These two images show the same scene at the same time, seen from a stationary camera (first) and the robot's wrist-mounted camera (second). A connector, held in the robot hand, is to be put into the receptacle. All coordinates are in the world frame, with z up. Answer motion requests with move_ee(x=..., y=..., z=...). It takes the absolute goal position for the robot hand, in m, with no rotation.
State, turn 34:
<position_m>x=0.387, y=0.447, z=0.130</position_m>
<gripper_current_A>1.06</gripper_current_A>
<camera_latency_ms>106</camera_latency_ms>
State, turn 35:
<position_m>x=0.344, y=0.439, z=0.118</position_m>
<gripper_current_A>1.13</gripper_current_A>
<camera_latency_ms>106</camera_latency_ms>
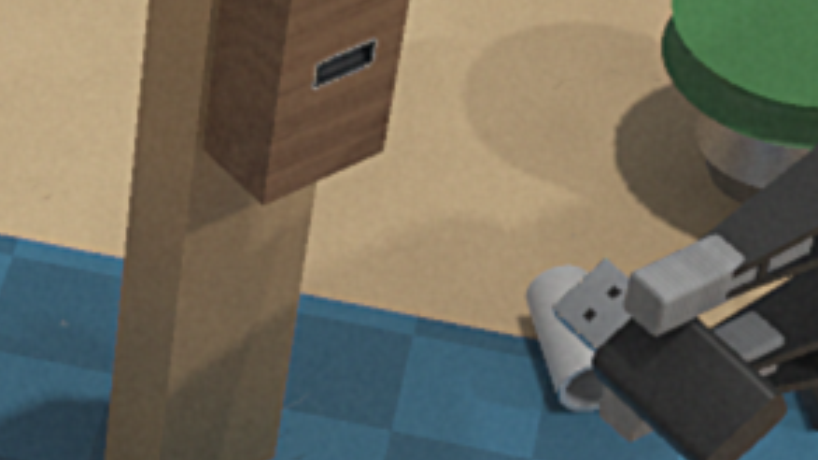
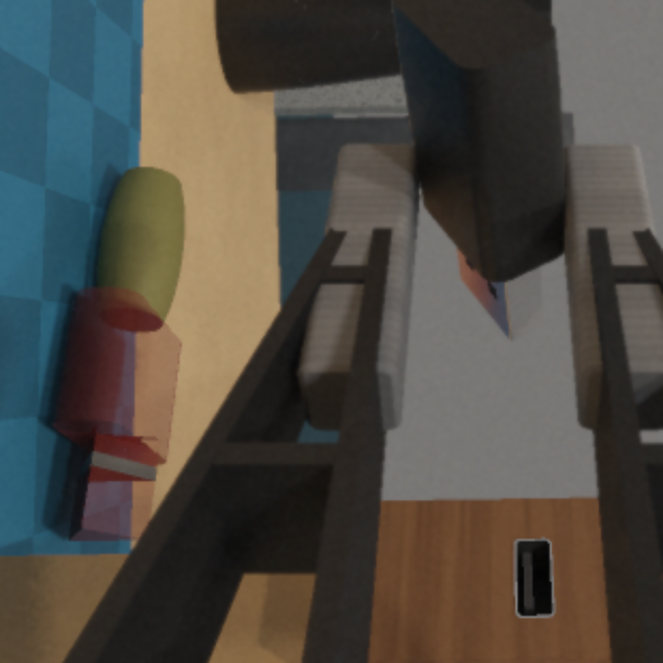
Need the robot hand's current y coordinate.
0.439
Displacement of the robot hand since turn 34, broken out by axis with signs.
x=-0.043, y=-0.008, z=-0.012
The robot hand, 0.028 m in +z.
move_ee(x=0.344, y=0.439, z=0.146)
